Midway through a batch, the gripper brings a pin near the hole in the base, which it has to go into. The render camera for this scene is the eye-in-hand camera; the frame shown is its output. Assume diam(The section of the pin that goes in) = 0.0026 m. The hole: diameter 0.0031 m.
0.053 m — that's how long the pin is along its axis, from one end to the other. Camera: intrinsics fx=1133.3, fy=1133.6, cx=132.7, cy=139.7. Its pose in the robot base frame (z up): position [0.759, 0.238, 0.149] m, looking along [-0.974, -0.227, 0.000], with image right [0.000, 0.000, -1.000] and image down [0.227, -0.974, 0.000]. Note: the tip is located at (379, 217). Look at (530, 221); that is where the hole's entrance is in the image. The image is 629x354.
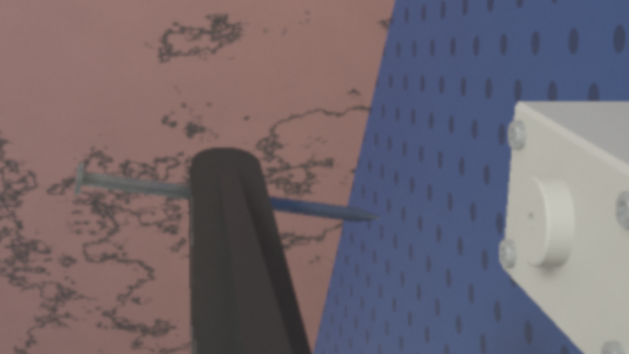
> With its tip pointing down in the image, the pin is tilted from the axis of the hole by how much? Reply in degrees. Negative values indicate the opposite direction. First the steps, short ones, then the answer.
Tip at (379, 217)
50 mm back along its center line: (95, 179)
If it were straight, that would be at (92, 217)
The difference has a component of 37.5 px up in the image
At about 5.8 px/mm, that's 37.5 / 5.8 = 6.5 mm
Its back end leans asin(6.5 / 50) = 7° that way, so its tip points down in the image
Answer: 7

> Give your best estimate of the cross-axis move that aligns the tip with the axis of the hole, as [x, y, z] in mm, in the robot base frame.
[-1.0, -1.0, 0.0]

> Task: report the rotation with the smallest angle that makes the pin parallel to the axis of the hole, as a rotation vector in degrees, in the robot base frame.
[9, -2, 0]

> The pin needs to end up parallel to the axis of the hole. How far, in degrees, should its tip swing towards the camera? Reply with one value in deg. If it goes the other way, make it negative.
5

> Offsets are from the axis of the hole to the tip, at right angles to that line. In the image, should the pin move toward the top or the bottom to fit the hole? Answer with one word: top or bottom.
bottom

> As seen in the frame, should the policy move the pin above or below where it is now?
Below

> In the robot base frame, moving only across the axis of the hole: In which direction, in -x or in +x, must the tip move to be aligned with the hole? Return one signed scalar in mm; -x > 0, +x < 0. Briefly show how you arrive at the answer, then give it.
Move down in the image ≈ 0.6 mm, along [0.29, -0.96, 0.00]
Move away from the camera ≈ 1.3 mm, along [-0.96, -0.29, 0.00]
x: 0.6 × 0.29 + 1.3 × -0.96 = -1.1 mm
Answer: 1.1
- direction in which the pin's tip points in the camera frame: [0.99, 0.13, 0.08]
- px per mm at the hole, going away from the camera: 2.0

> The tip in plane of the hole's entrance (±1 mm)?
no
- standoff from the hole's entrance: 26.9 mm
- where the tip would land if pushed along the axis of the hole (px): (533, 217)
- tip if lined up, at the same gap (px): (377, 221)
